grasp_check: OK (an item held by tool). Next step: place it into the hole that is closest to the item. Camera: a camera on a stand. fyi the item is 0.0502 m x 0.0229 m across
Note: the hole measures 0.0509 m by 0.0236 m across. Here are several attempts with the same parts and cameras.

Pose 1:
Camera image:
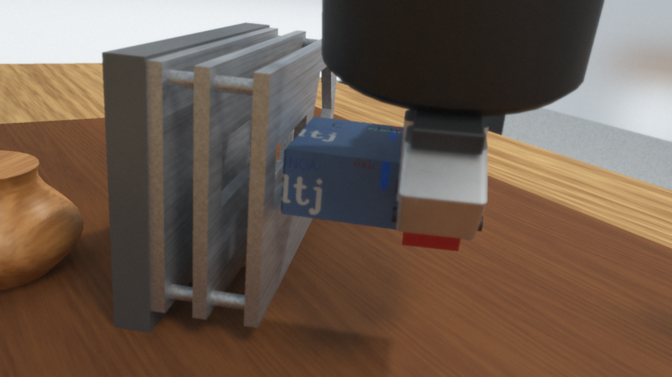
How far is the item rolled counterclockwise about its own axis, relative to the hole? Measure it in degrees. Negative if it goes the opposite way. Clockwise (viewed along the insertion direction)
0

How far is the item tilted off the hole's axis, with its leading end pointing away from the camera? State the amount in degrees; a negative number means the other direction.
0

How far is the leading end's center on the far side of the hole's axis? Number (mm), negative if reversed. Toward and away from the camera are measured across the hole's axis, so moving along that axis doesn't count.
-0.3

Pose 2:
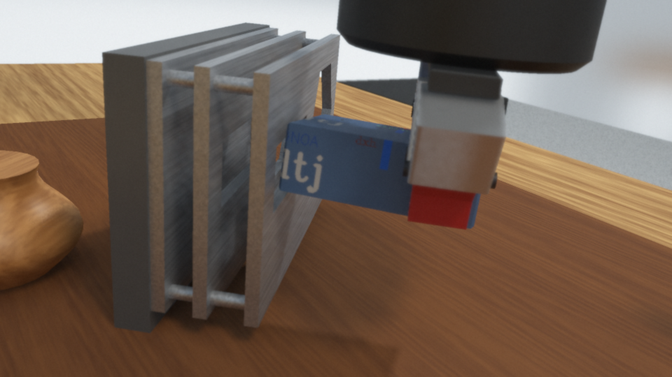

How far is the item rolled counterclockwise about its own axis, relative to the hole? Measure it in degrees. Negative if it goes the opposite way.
-8

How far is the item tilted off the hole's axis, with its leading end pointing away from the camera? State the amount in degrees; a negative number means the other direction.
4

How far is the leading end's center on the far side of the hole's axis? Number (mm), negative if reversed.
-0.3

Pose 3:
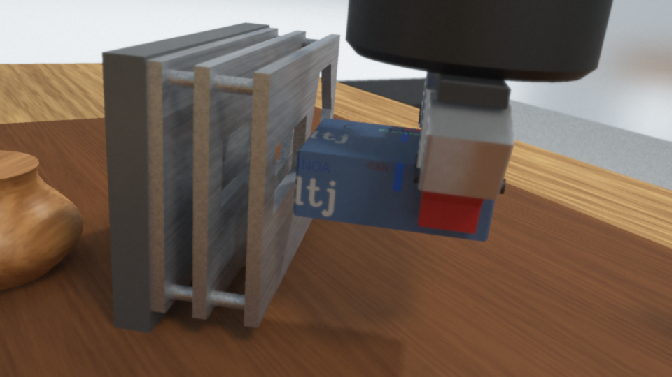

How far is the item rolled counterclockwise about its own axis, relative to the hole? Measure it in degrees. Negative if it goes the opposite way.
0

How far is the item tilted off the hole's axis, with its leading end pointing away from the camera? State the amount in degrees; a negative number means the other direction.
0

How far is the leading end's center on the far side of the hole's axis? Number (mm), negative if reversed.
0.0

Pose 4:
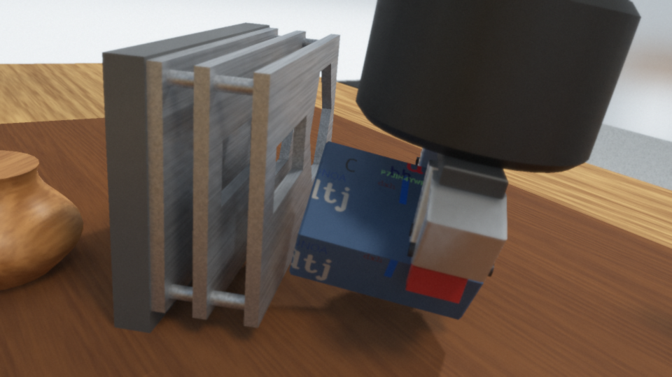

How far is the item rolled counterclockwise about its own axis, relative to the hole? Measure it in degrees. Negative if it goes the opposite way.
25

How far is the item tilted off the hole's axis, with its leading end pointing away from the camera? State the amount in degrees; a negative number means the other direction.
-7

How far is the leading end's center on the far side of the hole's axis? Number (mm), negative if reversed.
5.0

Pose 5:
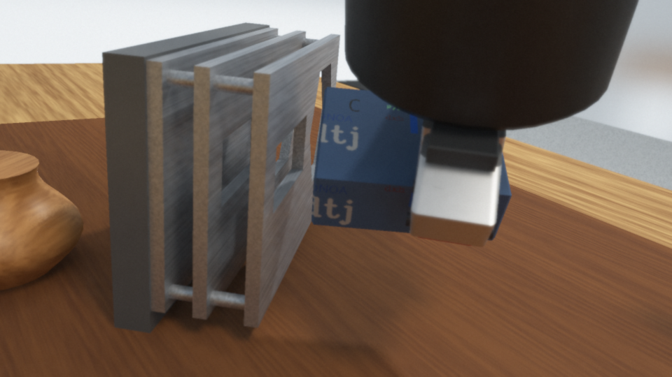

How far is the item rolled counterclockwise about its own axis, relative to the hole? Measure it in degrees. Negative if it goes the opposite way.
26

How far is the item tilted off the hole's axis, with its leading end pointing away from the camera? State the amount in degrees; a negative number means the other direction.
-7

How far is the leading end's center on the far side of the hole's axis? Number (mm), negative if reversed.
-1.4

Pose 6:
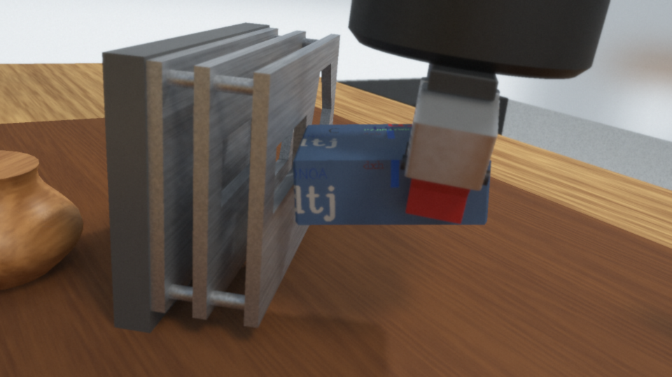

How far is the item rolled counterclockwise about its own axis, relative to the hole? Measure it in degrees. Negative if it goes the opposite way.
0

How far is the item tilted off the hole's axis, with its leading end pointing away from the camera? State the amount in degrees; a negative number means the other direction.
-4

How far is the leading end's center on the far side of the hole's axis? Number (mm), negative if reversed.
2.2

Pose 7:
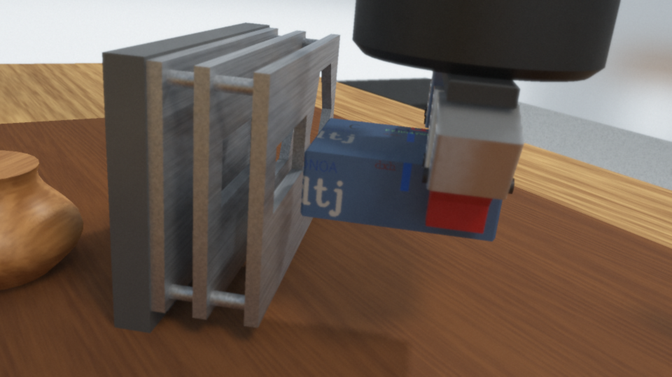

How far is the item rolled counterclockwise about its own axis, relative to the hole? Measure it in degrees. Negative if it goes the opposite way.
0

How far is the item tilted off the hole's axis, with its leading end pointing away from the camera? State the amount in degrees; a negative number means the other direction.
0

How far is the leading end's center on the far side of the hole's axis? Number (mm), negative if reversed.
0.2

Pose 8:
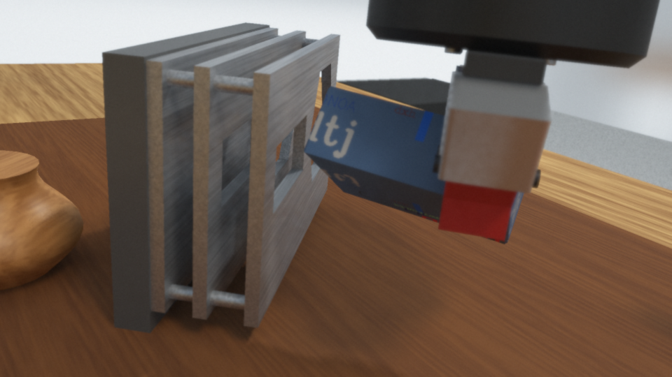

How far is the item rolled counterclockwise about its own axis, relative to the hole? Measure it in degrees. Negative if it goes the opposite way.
-31

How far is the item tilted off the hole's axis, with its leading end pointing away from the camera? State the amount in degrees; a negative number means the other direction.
13

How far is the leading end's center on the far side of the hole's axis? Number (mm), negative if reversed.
-8.9
